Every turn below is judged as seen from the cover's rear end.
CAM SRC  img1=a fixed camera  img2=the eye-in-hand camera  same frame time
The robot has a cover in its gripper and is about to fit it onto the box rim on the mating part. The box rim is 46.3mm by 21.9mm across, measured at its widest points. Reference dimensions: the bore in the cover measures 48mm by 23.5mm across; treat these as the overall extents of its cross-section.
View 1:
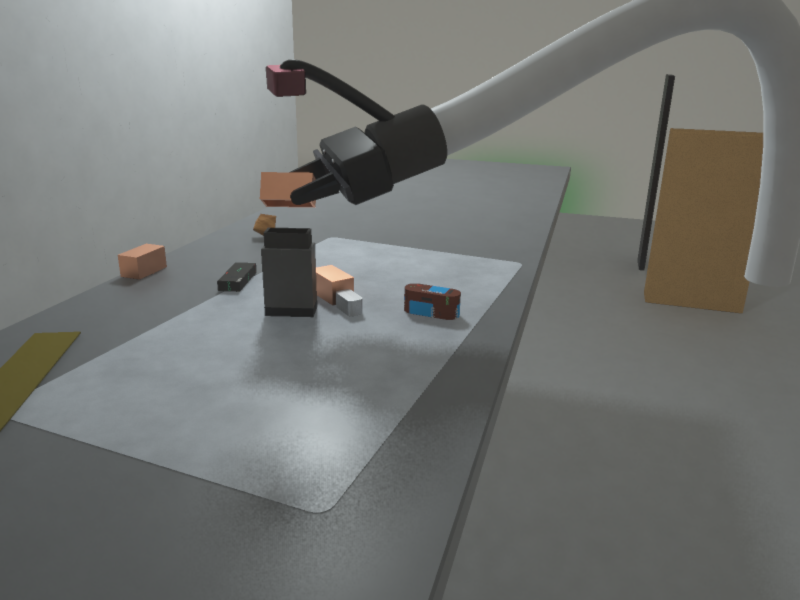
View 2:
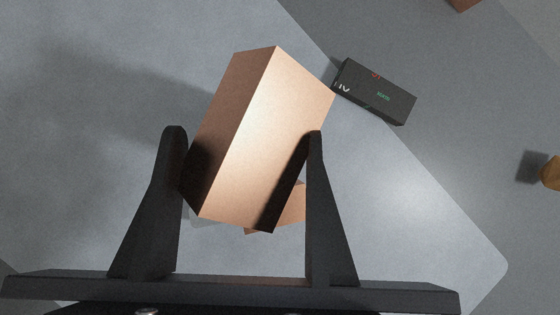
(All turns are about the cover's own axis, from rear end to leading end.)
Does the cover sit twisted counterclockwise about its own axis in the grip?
no
